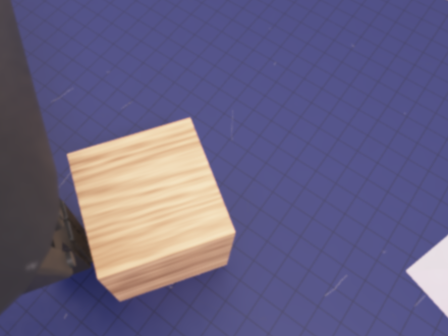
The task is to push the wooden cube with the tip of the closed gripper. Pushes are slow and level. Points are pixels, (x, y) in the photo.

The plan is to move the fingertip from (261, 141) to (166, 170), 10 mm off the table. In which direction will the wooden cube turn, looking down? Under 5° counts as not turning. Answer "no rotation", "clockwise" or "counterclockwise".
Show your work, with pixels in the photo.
In the photo, it goes mostly left.
The center of mass is at (153, 213). Projected to the push's height, it's at (155, 224).
The push's line passes above the center of mass.
Pushing left, above the center of mass, turns it counterclockwise.
Answer: counterclockwise
